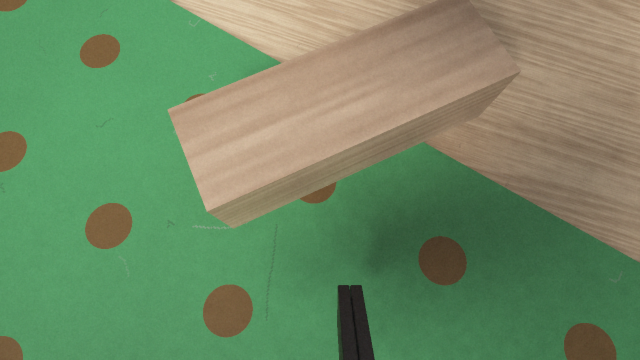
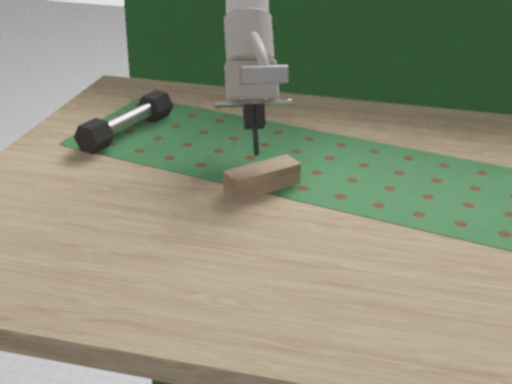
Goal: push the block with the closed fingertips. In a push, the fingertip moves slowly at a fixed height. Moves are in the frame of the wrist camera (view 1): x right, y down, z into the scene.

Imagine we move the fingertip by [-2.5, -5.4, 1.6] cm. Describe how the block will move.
It slides, and turns clockwise by about 25° (seen from above).

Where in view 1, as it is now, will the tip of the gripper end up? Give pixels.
[266, 118]

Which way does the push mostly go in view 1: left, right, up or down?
up

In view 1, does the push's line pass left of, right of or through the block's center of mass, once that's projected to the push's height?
Left of it

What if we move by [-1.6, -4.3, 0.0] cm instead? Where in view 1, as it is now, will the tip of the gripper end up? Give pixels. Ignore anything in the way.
[290, 146]

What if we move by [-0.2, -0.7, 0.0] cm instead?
[341, 279]
